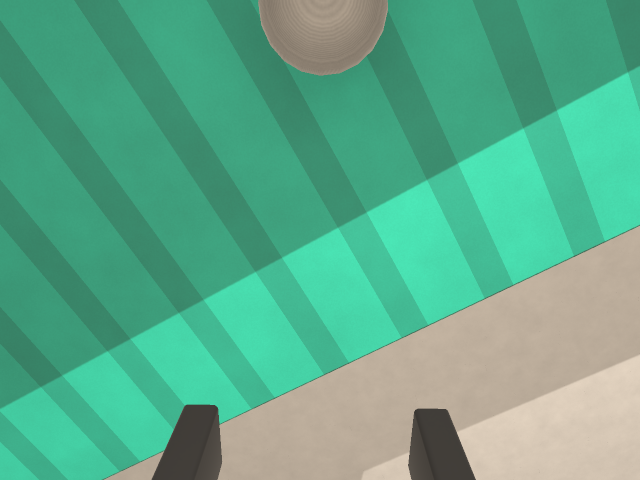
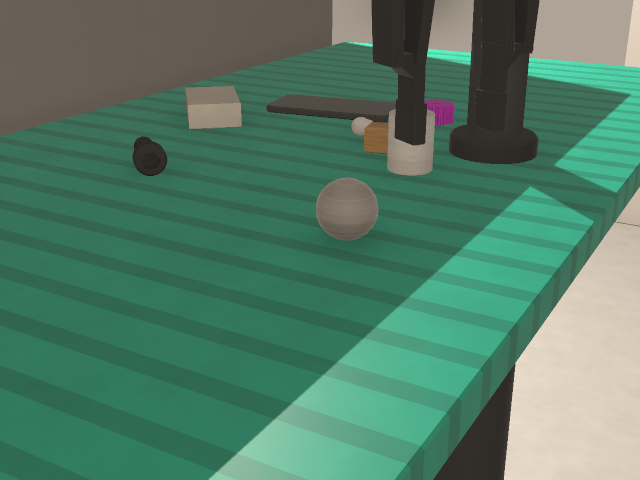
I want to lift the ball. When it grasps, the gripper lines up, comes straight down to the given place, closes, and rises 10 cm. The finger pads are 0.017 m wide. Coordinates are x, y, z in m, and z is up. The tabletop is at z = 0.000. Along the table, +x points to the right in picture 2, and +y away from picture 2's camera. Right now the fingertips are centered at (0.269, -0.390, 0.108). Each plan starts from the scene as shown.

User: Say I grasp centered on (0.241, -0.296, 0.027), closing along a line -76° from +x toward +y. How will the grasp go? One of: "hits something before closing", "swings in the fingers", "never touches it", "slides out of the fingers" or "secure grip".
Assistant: hits something before closing

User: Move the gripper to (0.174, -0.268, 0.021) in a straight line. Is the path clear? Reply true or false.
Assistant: false
